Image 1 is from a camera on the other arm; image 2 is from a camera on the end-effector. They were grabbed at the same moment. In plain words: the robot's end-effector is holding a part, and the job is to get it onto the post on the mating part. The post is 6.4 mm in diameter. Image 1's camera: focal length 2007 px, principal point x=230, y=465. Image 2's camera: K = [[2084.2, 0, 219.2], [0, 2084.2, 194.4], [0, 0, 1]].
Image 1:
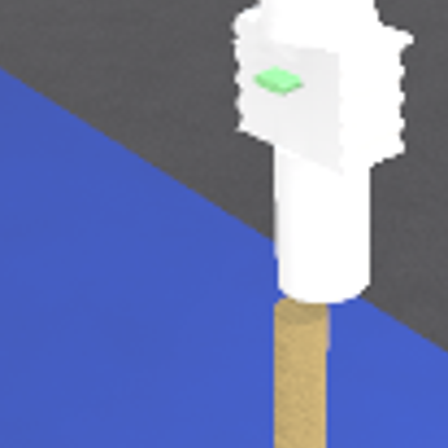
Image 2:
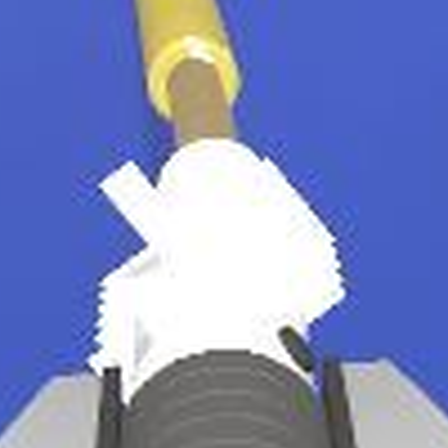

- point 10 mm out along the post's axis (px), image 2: x=230, y=244
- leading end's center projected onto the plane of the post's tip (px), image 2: x=212, y=184
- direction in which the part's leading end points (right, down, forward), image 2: [-0.02, -0.32, 0.95]
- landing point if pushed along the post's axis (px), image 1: x=322, y=303
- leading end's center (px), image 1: x=323, y=282
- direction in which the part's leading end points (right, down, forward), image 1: [0.05, 0.83, 0.56]
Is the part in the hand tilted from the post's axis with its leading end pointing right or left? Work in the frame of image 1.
right
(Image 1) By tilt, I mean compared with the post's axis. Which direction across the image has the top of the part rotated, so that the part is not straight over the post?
Left
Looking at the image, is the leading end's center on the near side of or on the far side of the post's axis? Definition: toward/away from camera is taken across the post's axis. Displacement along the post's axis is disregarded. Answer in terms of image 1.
far side
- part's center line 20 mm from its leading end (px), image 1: x=319, y=123
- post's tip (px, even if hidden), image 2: x=223, y=211
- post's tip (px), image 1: x=300, y=309
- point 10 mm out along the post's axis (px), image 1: x=301, y=234
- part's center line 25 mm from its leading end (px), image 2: x=218, y=291
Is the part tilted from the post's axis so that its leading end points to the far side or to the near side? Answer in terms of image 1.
near side
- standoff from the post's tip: 2.9 mm
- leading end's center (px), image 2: x=214, y=193
